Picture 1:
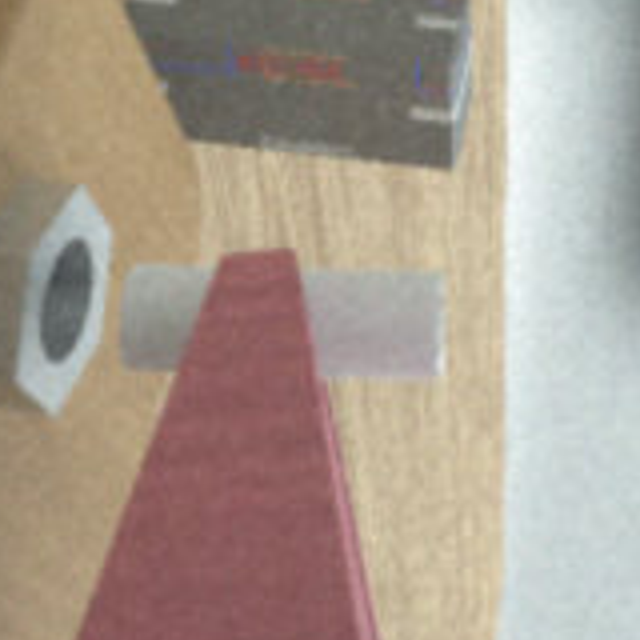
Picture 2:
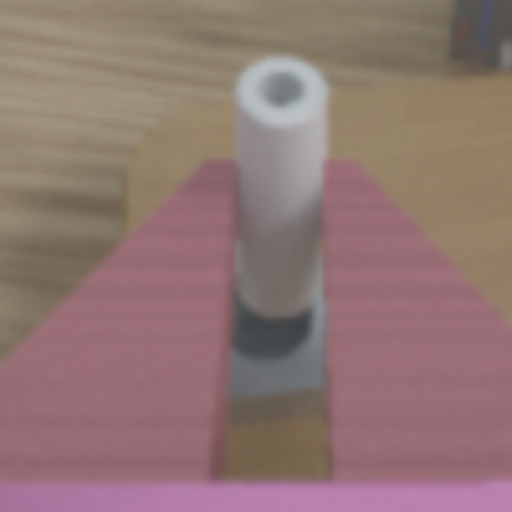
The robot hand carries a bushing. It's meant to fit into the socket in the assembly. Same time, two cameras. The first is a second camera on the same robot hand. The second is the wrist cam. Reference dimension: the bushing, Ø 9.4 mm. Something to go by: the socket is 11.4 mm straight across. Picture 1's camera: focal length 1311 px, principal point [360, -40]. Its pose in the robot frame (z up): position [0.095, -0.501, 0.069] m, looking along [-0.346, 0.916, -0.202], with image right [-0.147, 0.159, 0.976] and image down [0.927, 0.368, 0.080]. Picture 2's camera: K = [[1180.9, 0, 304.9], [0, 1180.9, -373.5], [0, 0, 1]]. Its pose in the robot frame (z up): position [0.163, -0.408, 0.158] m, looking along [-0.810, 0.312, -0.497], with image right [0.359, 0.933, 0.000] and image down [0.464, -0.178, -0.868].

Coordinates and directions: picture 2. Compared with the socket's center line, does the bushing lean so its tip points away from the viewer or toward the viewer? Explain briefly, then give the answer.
If it were straight, the bushing would be seen about 31° from end-on
It's seen about 39° from end-on
Its rear end leans 39 - 31 = 8° away from the viewer, so its tip points toward the viewer
Answer: toward

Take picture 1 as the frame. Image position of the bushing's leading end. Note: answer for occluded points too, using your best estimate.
[133, 317]

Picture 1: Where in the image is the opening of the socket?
[68, 300]

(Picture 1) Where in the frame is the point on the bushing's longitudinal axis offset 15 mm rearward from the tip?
[295, 321]

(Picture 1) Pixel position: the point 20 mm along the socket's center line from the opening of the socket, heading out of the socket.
[278, 330]

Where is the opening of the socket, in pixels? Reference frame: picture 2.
[266, 311]

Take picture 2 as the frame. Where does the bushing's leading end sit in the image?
[278, 280]

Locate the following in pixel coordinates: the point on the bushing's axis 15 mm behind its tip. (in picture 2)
[279, 182]

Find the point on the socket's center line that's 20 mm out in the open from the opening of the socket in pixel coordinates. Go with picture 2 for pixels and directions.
[263, 203]

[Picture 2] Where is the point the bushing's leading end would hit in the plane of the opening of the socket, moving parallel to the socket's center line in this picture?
[279, 311]

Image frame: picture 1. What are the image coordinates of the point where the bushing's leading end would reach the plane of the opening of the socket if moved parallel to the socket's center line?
[72, 308]

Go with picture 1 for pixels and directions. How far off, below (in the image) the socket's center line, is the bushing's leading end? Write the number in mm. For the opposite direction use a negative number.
+0.6

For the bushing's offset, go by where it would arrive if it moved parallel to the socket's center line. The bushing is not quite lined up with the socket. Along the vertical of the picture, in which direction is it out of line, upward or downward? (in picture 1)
Downward
